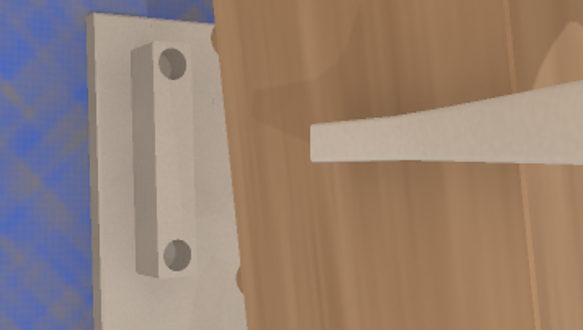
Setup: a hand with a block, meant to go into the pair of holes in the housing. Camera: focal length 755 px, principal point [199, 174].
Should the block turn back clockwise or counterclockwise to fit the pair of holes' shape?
clockwise
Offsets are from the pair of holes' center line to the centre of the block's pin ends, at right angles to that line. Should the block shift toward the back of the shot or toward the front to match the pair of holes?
Toward the back
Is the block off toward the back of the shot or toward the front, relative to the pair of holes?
Toward the front
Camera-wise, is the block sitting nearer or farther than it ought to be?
nearer
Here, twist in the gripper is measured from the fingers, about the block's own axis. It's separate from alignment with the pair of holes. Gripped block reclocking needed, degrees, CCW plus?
-4°
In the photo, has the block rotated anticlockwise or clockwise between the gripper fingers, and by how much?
It has rotated 4° anticlockwise between the fingers.
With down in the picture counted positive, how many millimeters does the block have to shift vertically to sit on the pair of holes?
-1 mm
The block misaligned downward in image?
Yes
